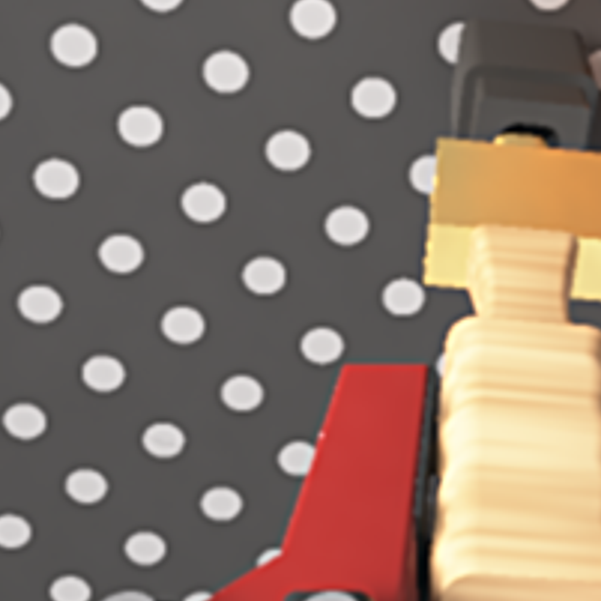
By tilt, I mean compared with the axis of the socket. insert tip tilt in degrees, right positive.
4
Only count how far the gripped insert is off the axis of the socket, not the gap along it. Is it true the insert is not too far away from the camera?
Yes
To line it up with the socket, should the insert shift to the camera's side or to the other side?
the other side
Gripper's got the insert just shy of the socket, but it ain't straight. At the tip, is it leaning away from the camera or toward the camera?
Toward
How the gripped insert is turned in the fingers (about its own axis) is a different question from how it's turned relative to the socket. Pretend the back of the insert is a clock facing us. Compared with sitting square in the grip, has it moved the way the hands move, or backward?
It has moved the way the hands move, 7°.
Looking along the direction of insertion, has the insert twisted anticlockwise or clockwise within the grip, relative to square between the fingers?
clockwise
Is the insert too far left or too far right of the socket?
left
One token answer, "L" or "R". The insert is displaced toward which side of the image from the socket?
L
